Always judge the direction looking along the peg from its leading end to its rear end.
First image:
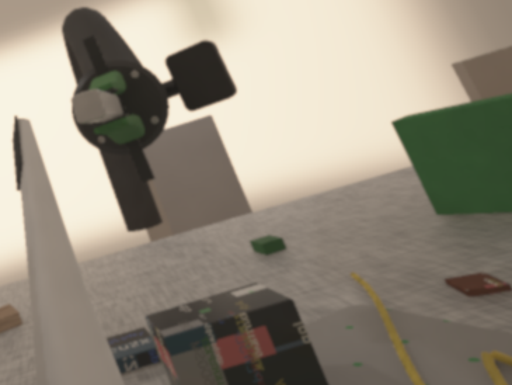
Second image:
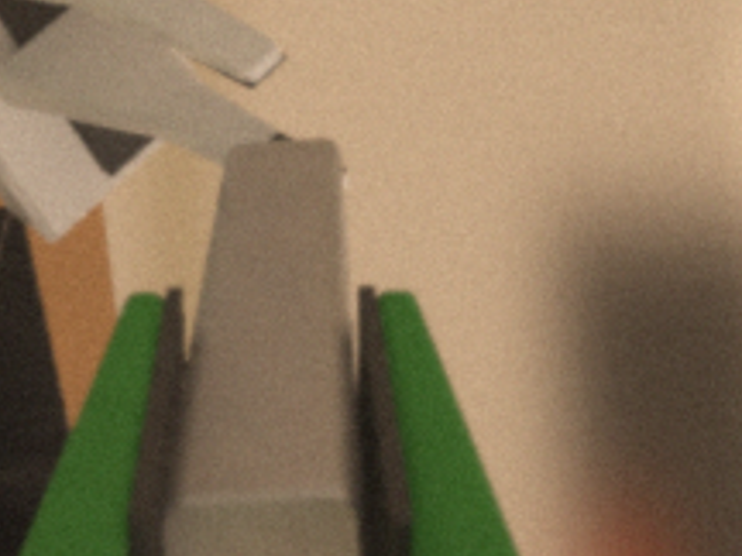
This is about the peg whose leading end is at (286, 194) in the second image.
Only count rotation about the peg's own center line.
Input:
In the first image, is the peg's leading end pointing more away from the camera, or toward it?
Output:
toward
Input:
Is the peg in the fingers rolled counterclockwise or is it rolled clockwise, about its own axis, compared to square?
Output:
clockwise
